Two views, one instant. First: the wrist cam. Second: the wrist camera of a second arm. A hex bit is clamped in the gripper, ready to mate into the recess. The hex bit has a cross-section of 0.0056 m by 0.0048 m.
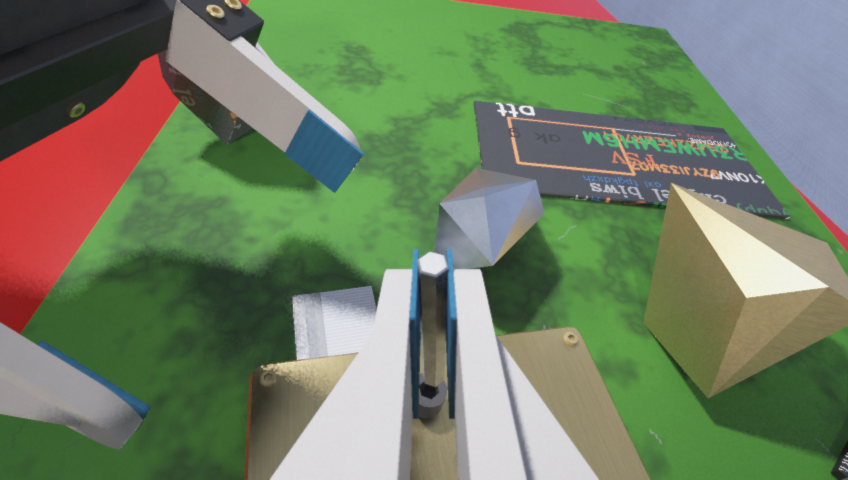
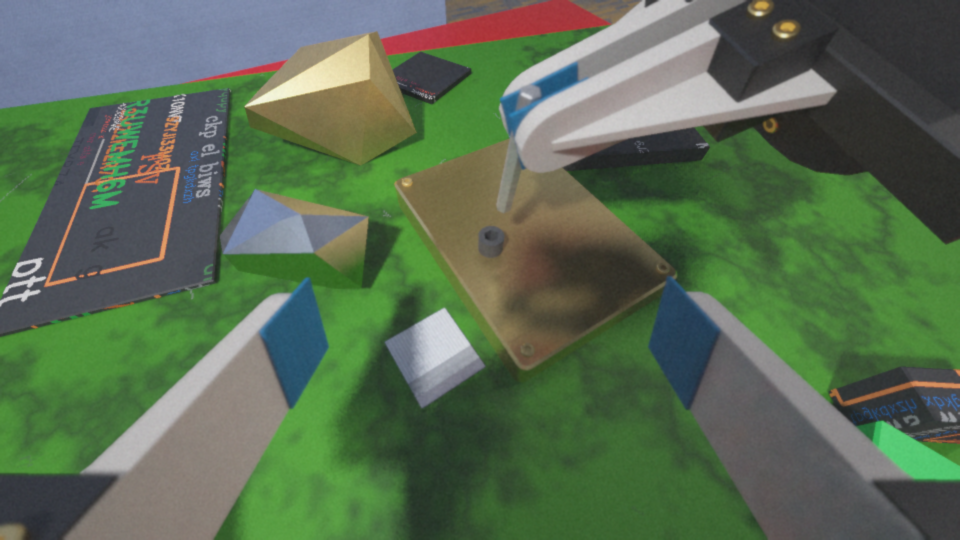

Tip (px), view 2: (503, 207)
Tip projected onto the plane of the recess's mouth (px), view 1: (425, 401)
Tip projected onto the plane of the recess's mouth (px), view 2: (500, 235)
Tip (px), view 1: (433, 376)
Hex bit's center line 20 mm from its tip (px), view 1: (433, 336)
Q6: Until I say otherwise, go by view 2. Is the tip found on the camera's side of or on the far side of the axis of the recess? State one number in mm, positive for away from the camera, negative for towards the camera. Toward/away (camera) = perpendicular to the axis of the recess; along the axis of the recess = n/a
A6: 0.7
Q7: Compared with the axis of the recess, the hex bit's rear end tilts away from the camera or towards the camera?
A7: Towards
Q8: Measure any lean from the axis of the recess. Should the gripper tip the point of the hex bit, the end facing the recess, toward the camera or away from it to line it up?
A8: Toward the camera
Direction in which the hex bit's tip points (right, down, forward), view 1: [0.02, 0.65, 0.76]
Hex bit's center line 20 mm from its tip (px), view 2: (513, 166)
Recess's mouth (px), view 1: (429, 389)
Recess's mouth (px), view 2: (491, 235)
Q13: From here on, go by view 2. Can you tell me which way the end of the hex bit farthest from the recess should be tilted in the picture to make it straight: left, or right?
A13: Left
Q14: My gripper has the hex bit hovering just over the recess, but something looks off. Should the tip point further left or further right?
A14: Further right.
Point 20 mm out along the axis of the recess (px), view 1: (439, 354)
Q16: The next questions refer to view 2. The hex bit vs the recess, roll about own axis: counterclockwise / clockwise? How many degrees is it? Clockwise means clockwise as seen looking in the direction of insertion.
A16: 1° clockwise
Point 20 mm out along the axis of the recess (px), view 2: (494, 197)
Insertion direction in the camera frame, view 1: [-0.12, 0.66, 0.74]
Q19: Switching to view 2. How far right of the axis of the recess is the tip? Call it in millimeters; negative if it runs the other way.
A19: 3.5
